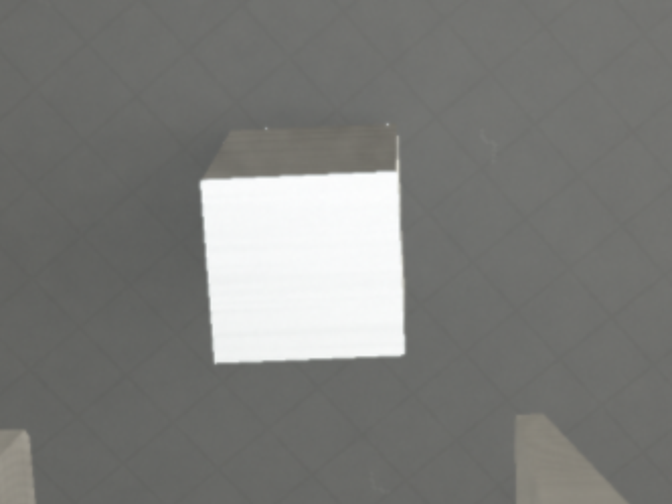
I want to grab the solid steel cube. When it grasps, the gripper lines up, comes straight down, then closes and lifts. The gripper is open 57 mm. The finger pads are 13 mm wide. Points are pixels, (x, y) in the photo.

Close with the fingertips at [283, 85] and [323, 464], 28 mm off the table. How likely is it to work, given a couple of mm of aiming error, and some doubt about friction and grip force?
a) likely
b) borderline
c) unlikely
b
